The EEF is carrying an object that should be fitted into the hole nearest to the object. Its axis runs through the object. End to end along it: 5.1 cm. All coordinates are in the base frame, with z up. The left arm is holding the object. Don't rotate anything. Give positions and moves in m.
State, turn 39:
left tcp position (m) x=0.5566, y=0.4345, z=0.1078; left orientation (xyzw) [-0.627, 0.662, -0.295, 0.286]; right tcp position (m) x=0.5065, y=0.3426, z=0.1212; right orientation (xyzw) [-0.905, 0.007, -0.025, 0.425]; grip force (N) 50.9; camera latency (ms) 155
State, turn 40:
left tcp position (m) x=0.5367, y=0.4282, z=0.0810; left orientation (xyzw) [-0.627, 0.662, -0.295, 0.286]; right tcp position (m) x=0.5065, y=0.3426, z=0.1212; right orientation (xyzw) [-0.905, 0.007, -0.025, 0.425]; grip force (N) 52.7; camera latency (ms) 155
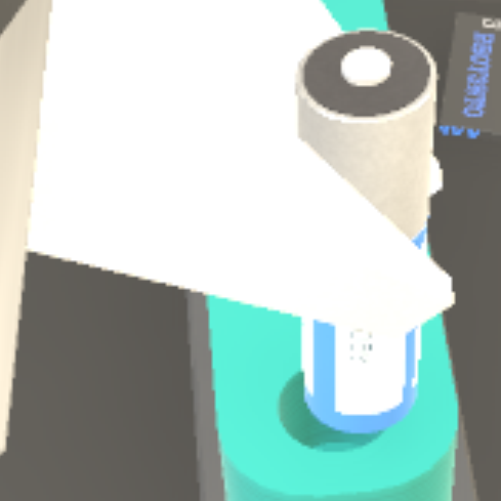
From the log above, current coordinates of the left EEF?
x=0.5367, y=0.4282, z=0.0810
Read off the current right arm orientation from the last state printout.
[-0.905, 0.007, -0.025, 0.425]
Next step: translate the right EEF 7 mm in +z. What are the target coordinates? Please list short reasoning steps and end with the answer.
Now at x=0.5065, y=0.3426, z=0.1212
Move by x=0.0000, y=0.0000, z=0.0070
x: 0.5065 + 0.0000 = 0.5065
y: 0.3426 + 0.0000 = 0.3426
z: 0.1212 + 0.0070 = 0.1282
=> x=0.5065, y=0.3426, z=0.1282
